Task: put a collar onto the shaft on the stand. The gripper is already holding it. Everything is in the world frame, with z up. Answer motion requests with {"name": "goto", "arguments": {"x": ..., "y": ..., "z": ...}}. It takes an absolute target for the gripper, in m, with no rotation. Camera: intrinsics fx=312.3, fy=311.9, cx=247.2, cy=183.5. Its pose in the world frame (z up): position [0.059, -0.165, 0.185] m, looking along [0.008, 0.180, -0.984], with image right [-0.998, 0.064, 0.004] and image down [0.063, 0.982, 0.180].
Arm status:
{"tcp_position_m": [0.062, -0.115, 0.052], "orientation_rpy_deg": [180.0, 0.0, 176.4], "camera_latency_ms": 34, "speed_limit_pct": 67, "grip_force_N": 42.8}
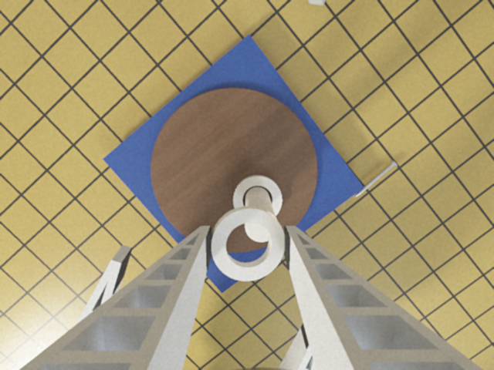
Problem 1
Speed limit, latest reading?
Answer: 67%
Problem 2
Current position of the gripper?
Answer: [0.062, -0.115, 0.052]
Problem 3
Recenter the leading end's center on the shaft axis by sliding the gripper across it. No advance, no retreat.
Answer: {"name": "goto", "arguments": {"x": 0.055, "y": -0.117, "z": 0.052}}
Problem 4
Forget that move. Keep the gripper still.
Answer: {"name": "goto", "arguments": {"x": 0.062, "y": -0.115, "z": 0.052}}
